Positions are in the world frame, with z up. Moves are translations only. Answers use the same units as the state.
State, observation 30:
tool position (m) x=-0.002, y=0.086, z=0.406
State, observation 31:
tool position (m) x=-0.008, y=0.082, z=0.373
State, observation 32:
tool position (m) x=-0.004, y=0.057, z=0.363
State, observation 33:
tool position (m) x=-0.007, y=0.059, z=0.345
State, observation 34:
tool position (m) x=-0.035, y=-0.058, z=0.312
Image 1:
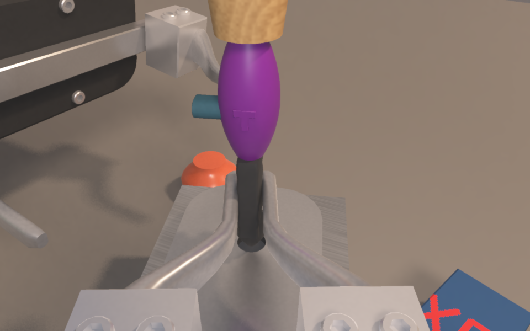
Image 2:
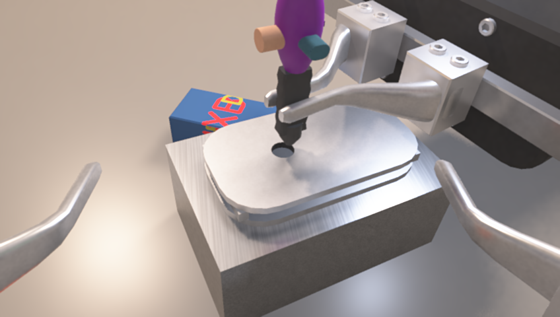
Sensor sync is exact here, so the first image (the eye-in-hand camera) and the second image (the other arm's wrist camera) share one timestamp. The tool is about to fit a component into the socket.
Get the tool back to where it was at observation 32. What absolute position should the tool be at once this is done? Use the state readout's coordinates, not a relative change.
x=-0.004, y=0.057, z=0.363
